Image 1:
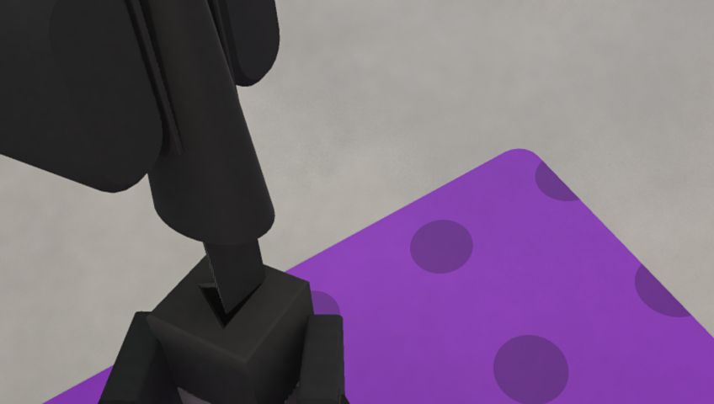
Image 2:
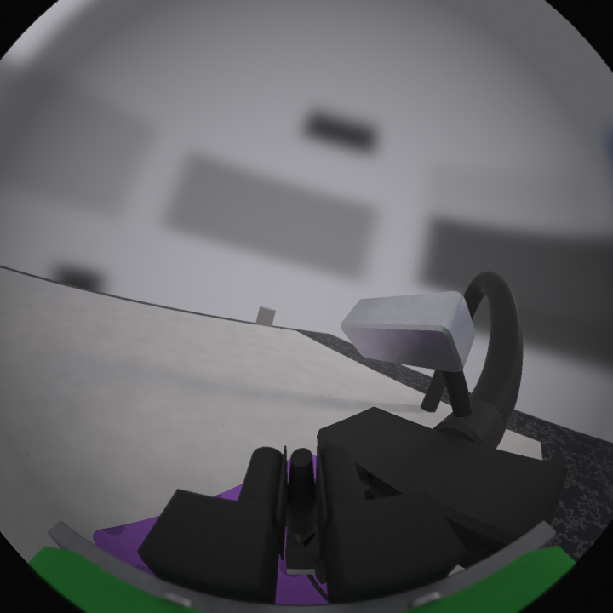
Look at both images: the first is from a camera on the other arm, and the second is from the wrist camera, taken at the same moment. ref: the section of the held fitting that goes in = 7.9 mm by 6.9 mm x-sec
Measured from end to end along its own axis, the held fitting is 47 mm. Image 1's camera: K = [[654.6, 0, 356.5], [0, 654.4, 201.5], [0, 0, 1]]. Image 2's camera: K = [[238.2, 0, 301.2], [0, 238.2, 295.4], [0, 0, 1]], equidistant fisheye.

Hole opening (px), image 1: (228, 297)
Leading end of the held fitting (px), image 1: (235, 289)
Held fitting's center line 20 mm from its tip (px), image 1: (205, 179)
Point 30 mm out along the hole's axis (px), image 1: (178, 116)
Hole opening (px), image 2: (305, 537)
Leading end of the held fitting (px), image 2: (301, 537)
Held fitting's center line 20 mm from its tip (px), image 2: (301, 510)
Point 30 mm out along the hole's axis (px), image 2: (306, 494)
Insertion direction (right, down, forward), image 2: [0.00, 1.00, -0.01]
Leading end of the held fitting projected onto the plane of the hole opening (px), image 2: (301, 537)
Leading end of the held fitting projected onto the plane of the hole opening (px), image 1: (235, 290)
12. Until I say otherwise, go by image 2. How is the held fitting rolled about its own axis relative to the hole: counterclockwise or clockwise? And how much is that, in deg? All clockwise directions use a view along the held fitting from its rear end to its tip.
Clockwise, 8 degrees
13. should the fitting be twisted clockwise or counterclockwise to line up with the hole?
counterclockwise
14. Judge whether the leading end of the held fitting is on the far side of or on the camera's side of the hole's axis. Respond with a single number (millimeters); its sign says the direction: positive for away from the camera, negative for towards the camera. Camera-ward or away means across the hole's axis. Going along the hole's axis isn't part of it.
0.1
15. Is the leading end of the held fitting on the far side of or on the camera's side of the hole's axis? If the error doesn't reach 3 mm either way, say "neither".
neither
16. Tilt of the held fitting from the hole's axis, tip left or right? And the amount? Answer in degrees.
0 degrees
